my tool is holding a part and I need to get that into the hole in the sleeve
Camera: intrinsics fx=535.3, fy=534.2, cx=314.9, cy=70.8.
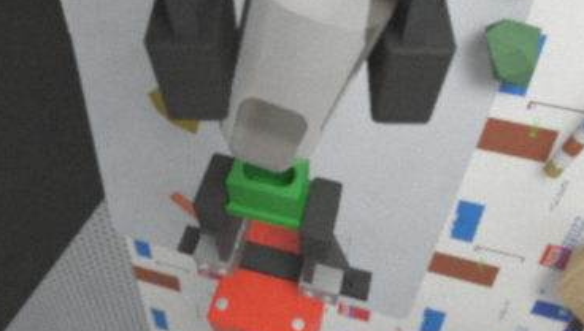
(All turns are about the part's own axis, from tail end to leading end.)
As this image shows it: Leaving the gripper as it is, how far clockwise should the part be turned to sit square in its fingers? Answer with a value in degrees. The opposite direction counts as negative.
-15
